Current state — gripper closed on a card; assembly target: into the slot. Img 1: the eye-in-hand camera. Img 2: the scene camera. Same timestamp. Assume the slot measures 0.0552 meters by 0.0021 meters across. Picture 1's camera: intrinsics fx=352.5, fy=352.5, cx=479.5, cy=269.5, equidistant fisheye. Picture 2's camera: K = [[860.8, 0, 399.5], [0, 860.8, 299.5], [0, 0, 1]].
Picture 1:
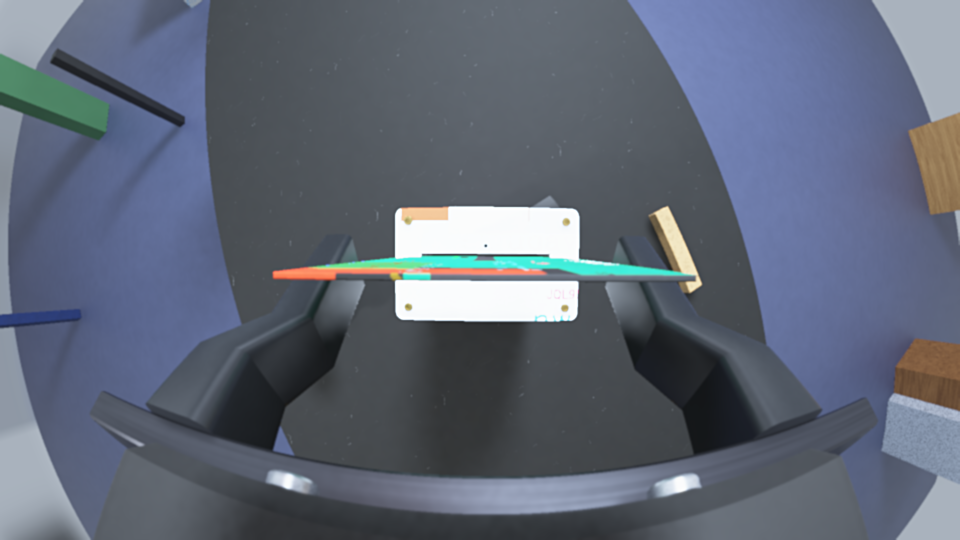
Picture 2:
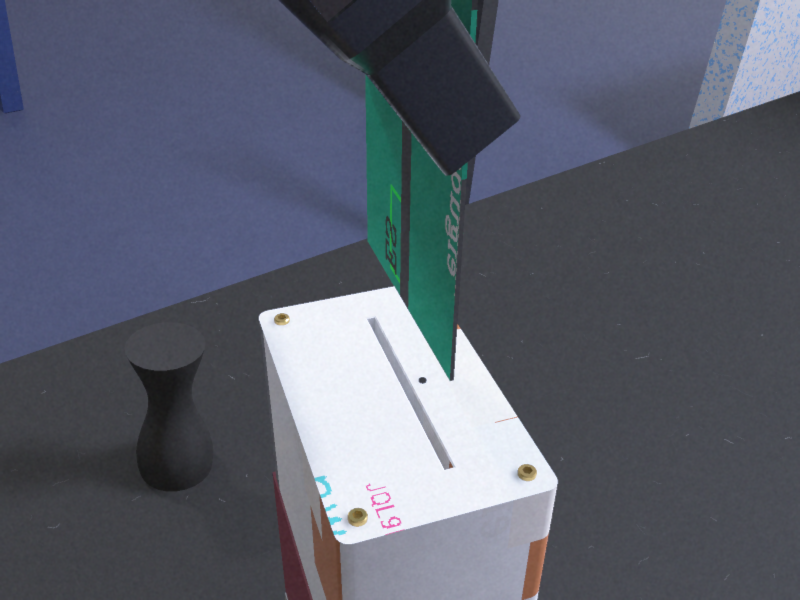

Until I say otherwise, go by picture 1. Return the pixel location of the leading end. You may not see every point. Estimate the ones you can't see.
(485, 258)
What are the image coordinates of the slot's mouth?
(485, 255)
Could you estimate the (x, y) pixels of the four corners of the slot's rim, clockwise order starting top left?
(421, 253), (549, 253), (549, 258), (421, 258)
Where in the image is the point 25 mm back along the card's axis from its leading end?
(485, 260)
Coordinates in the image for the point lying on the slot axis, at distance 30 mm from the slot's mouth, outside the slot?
(485, 257)
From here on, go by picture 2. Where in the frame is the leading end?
(406, 303)
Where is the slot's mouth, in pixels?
(405, 384)
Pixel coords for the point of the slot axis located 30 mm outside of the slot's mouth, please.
(407, 280)
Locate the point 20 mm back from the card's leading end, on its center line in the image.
(407, 225)
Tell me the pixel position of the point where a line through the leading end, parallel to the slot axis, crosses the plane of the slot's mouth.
(404, 384)
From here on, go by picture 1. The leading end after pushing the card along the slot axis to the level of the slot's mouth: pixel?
(485, 256)
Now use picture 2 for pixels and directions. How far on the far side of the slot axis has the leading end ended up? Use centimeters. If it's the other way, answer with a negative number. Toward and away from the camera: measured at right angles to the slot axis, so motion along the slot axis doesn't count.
0.0
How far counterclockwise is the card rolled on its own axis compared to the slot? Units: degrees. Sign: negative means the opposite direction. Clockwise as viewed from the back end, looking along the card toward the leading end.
0.0
